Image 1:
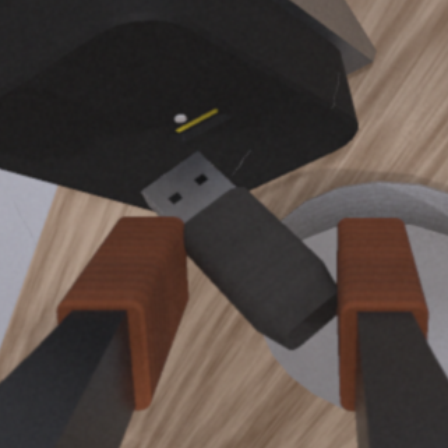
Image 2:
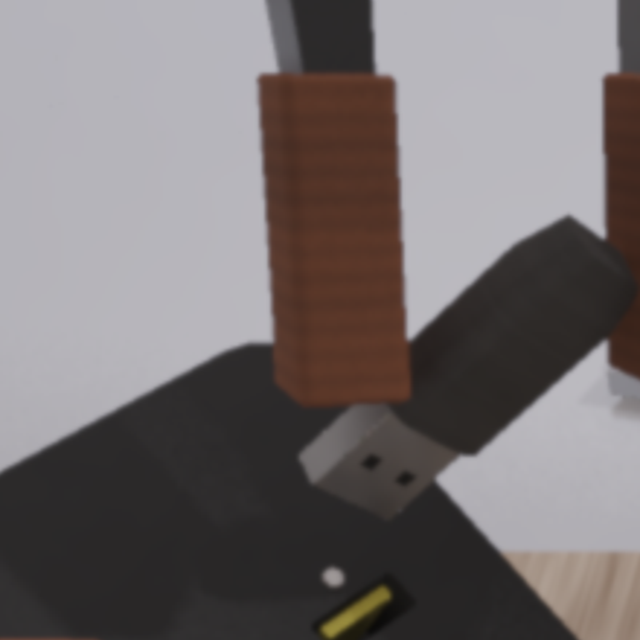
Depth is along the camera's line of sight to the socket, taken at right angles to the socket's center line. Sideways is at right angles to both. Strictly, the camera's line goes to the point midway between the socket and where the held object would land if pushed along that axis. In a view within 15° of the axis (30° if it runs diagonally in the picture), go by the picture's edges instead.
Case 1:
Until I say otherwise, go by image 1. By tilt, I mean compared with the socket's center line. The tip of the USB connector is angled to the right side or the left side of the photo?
It is angled to the left side.
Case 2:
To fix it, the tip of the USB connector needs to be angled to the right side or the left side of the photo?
It needs to be angled to the right side.
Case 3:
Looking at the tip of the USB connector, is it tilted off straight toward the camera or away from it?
Away
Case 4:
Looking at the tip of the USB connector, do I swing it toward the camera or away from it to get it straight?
Toward
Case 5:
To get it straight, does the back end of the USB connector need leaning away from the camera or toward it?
Away from the camera
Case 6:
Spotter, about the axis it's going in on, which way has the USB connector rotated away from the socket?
Clockwise
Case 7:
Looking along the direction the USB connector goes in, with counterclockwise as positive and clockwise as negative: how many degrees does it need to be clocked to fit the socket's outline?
32°
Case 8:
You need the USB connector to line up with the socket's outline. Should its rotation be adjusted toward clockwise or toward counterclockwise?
It should be adjusted toward counterclockwise.
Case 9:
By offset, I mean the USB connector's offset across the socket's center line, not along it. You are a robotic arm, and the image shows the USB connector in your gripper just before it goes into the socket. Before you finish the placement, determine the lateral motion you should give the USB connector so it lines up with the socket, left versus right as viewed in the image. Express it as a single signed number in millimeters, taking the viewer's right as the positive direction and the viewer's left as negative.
+6 mm
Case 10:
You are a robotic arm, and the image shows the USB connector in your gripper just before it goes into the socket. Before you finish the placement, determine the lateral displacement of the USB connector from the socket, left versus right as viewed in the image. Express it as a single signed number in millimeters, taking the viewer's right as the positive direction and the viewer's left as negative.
-6 mm
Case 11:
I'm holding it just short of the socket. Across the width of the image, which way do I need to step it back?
To the right.
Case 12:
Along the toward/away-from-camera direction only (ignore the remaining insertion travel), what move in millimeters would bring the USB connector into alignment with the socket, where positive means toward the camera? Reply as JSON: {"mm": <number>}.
{"mm": -8}
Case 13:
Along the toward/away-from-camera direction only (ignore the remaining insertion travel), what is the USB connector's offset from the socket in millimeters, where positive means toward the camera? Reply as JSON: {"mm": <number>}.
{"mm": 8}
